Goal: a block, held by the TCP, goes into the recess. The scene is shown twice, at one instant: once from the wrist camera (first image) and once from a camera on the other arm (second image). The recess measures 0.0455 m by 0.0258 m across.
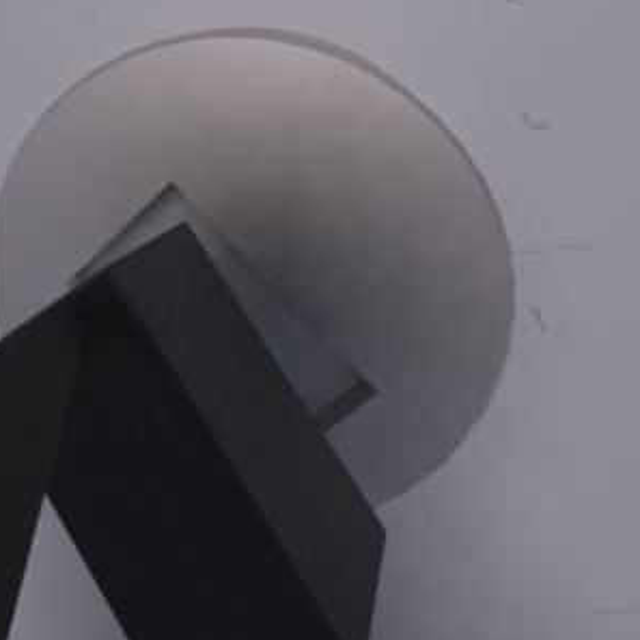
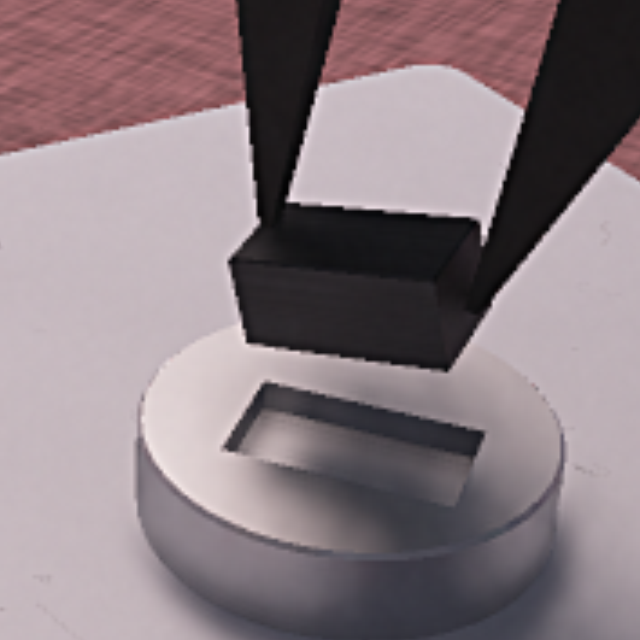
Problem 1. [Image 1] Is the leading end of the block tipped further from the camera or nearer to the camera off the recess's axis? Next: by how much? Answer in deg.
further, 1 degree

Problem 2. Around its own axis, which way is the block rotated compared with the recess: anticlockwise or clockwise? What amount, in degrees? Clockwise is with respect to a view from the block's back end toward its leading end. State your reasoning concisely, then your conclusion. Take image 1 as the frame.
Across its leading end, its midline runs from (128, 265) to (307, 553)
Matched to the recess, that would run from (114, 276) to (325, 544)
So it's rolled about 8° clockwise
Final answer: clockwise, 8 degrees

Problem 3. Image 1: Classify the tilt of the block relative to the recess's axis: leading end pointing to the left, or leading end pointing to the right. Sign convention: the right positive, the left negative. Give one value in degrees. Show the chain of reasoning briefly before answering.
Leading end at (214, 403)
20 mm back along its center line: (142, 502)
If it were straight, that would be at (183, 526)
The difference has a component of 46.7 px to the left
At about 10.66 px/mm, that's 46.7 / 10.66 = 4.4 mm
Its back end leans asin(4.4 / 20) = 13° that way, so its leading end points to the right
Final answer: +13

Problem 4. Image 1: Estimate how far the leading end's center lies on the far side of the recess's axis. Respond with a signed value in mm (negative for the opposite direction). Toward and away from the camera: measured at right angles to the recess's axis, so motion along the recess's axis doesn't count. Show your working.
Image 1: leading end at (214, 403), recess at (216, 336)
Image 2: leading end at (367, 327), recess at (353, 440)
Let g be the gap along the axis, d the offset away from image 1's camera, and s the offset to the right in image 1
s ≈ 2.2 mm
In image 1 it looks 7.6 mm out along the axis: 0.48 g + 0.88 d - 0.02 s = 7.6
In image 2 it looks 21.6 mm out along the axis: 0.81 g - 0.56 d + 0.17 s = 21.6
Solving: g = 23.4 mm, d = -4.1 mm
Final answer: -4.1

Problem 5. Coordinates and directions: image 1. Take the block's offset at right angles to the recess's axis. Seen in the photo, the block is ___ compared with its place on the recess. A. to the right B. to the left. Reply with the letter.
A

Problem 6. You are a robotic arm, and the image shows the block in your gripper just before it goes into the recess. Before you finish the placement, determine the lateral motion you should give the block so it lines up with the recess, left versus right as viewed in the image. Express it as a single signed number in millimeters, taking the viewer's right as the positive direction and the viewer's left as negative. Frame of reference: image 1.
-2.2 mm
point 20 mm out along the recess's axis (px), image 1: (194, 410)
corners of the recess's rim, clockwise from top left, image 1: (65, 284), (171, 181), (378, 392), (258, 482)
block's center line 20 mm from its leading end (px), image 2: (351, 238)
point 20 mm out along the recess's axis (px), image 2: (360, 354)
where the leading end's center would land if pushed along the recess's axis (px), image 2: (359, 427)
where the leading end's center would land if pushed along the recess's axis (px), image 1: (235, 317)
